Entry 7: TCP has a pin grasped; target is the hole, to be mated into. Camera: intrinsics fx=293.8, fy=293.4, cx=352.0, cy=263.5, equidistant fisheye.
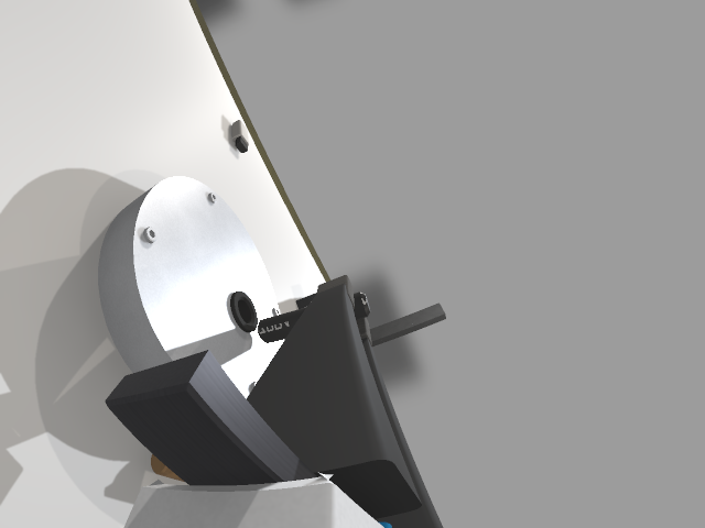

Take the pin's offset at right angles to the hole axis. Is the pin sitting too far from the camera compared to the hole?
Yes

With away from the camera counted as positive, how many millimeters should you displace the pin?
-4.0 mm

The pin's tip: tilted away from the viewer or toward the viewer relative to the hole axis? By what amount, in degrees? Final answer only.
Toward, 2°

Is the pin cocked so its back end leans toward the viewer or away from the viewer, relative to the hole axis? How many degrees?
Away, 2°

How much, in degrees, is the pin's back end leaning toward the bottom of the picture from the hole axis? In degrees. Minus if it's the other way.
4

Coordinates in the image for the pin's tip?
(261, 332)

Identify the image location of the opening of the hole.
(246, 310)

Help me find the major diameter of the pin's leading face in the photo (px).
17 px

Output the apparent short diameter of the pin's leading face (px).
7 px

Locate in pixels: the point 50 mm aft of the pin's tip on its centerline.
(349, 308)

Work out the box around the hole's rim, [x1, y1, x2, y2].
[239, 298, 253, 322]

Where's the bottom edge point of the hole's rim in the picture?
(251, 322)

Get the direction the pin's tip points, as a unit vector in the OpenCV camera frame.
[-0.96, 0.29, 0.07]

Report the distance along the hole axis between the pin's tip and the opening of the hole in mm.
2.0 mm

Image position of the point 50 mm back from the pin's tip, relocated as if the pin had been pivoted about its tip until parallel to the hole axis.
(346, 301)

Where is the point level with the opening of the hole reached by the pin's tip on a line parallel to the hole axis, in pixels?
(258, 333)
